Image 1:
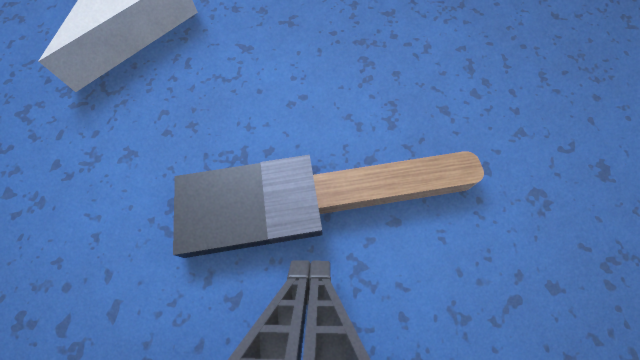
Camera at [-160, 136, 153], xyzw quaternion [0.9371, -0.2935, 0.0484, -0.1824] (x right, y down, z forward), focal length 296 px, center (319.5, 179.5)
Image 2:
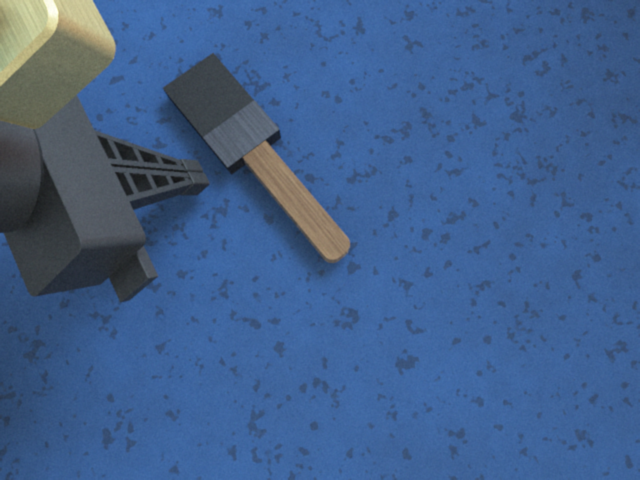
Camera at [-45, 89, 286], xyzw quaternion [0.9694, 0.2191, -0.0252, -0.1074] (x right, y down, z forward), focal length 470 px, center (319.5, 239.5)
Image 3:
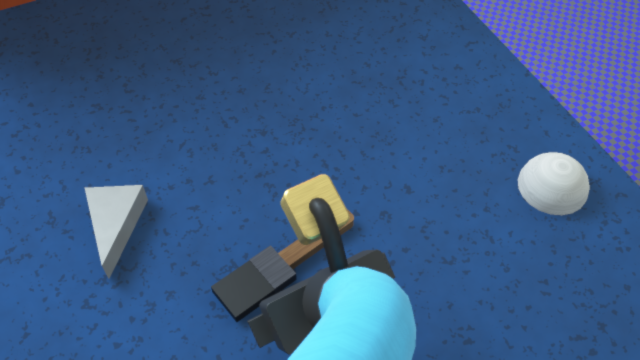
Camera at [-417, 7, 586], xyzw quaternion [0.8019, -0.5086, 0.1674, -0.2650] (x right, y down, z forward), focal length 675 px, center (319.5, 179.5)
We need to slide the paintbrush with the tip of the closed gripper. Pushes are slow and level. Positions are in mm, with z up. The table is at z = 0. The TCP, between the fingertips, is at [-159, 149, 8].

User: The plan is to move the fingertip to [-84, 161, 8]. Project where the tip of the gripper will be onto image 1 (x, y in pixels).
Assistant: [414, 169]

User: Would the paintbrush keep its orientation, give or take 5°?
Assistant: No.
